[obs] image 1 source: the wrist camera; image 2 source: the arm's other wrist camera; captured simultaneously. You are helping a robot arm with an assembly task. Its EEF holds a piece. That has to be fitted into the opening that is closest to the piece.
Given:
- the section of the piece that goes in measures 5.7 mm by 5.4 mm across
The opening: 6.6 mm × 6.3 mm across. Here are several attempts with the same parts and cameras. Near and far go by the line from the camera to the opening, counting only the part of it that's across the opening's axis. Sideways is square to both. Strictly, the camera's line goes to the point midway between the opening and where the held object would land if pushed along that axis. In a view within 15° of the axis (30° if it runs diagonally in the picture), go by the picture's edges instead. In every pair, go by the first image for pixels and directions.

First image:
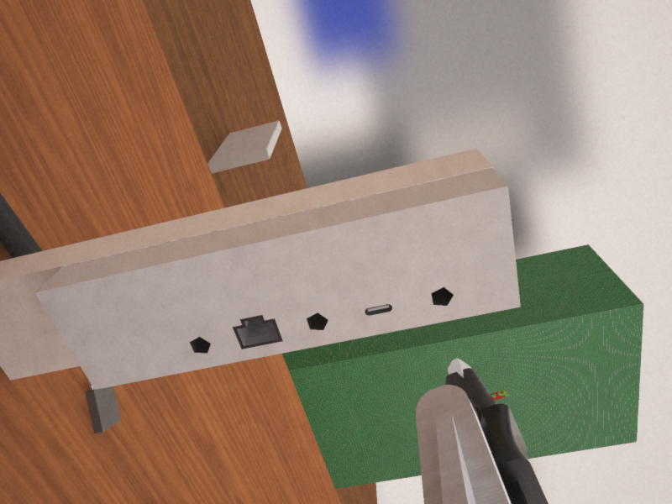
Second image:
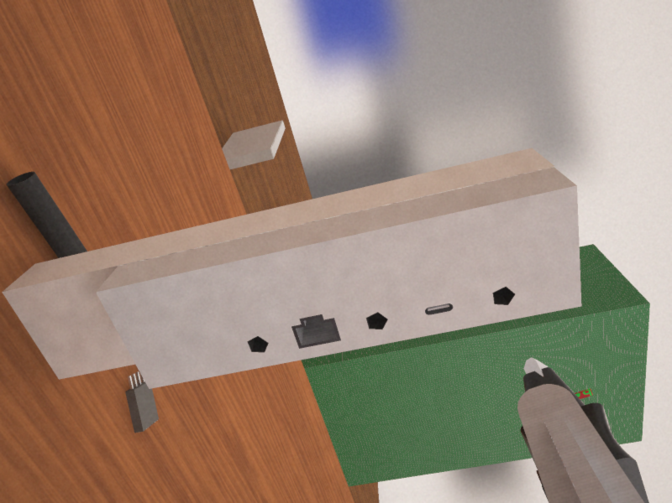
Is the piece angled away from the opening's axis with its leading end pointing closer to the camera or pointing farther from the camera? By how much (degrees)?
closer, 0.7 deg
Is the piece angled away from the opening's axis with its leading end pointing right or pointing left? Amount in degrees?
right, 0.8 deg
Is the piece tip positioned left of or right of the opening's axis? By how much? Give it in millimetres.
left, 1.4 mm
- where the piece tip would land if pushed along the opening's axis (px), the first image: (437, 298)
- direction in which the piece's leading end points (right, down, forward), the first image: [0.03, -0.47, 0.88]

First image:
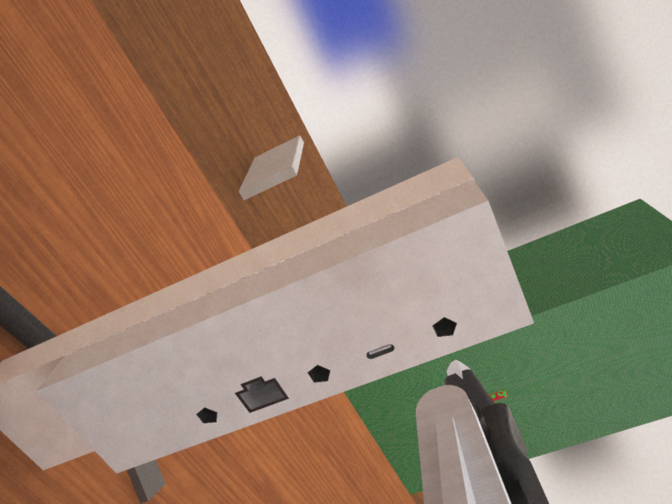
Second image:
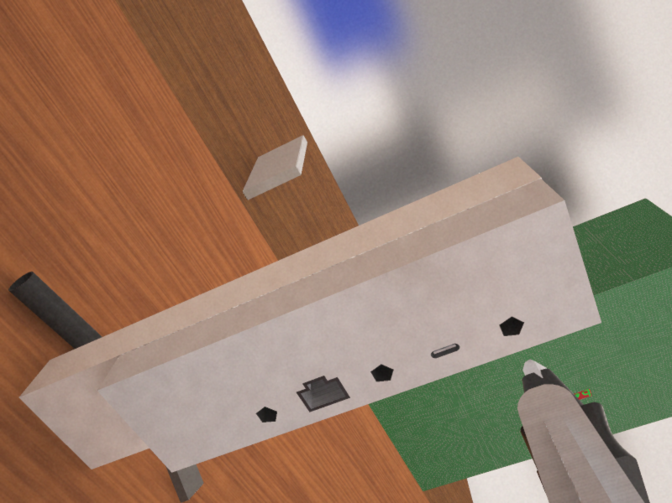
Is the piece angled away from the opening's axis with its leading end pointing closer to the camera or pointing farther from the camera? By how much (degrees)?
0.0 deg
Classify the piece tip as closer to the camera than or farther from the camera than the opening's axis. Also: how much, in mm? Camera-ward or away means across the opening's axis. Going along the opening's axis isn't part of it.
0.0 mm
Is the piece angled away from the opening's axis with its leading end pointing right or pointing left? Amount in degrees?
0.0 deg
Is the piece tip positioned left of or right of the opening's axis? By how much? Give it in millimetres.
0.0 mm
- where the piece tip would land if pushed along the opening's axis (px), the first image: (444, 327)
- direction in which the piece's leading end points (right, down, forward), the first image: [0.02, -0.45, 0.89]

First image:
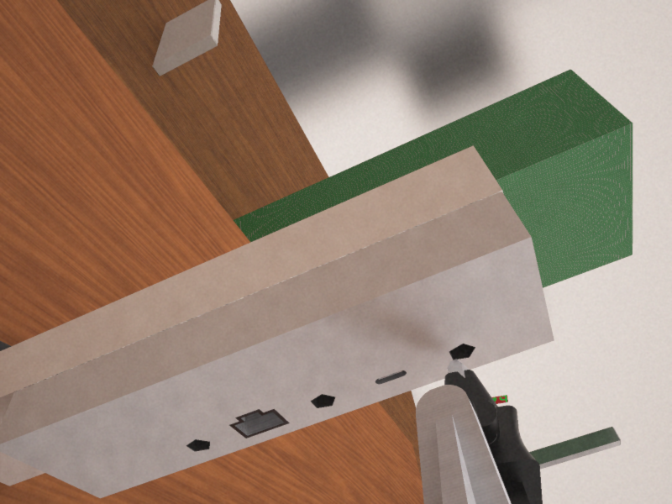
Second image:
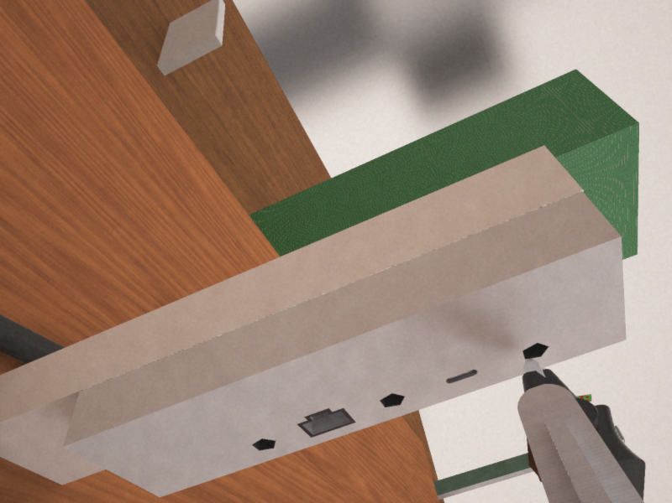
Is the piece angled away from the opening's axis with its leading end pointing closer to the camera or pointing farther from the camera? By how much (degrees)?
farther, 16.7 deg
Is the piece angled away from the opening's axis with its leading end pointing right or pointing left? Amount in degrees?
right, 2.0 deg
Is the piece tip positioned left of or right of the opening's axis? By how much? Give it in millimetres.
left, 2.5 mm
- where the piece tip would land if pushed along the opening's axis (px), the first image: (451, 353)
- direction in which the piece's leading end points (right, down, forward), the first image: [0.02, -0.45, 0.89]

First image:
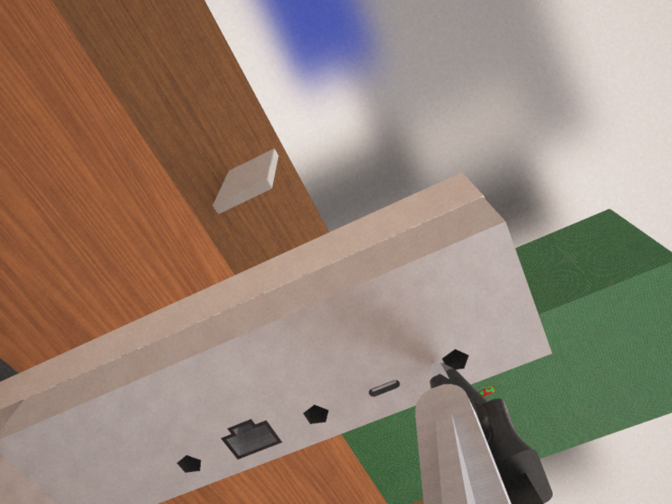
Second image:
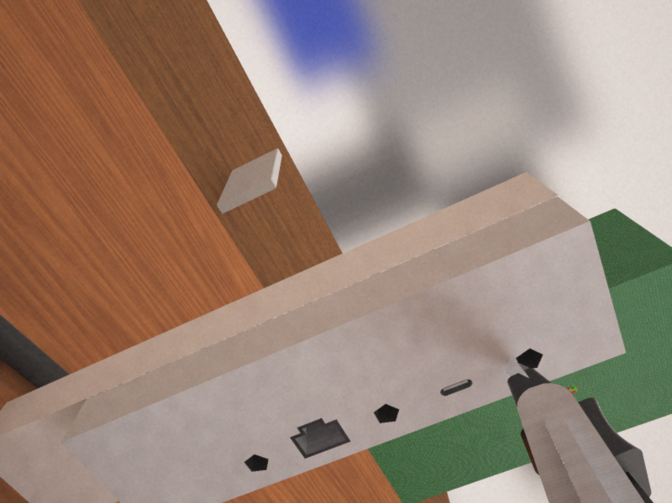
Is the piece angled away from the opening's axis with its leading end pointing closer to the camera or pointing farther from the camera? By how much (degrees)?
closer, 2.6 deg
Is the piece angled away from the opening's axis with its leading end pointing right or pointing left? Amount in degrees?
left, 6.2 deg
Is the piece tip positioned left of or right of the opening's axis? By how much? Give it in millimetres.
left, 4.7 mm
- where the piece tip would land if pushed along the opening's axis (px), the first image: (436, 362)
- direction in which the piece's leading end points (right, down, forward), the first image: [-0.15, -0.43, 0.89]
